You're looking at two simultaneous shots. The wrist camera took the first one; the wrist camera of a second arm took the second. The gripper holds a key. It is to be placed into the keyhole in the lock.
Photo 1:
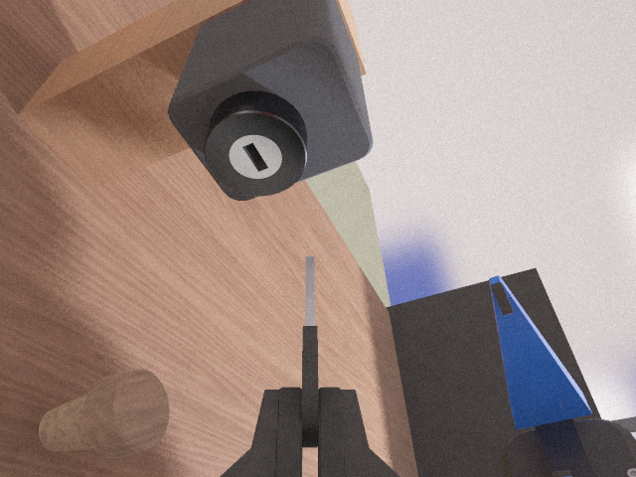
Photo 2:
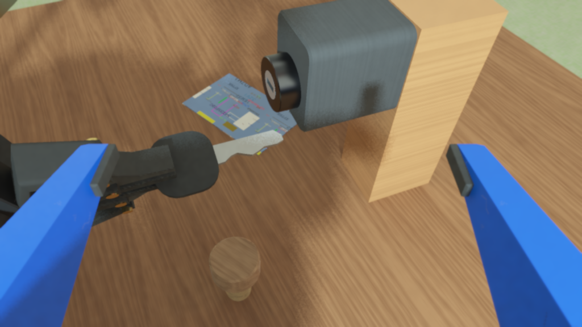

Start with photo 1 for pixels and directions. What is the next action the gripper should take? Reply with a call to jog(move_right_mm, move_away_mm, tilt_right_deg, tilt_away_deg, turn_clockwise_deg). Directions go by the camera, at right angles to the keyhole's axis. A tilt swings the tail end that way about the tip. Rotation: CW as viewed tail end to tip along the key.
jog(-17.0, -31.5, 1, 0, -24)
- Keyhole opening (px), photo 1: (255, 157)
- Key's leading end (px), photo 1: (310, 258)
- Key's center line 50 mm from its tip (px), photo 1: (310, 414)
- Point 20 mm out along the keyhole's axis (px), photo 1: (249, 205)
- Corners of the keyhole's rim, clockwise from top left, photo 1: (242, 146), (252, 142), (268, 167), (258, 171)
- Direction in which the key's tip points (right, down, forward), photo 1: [0.00, -0.72, 0.70]
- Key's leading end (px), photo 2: (281, 138)
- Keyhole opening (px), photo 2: (270, 85)
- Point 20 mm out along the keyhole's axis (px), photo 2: (230, 93)
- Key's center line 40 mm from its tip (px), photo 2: (190, 162)
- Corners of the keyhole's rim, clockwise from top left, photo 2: (266, 76), (273, 88), (273, 93), (267, 82)
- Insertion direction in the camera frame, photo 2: [0.93, -0.26, 0.27]
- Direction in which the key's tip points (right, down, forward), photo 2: [0.93, -0.26, 0.26]
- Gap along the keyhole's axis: 7.7 mm
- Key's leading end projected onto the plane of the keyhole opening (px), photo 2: (298, 133)
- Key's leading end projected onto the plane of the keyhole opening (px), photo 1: (309, 241)
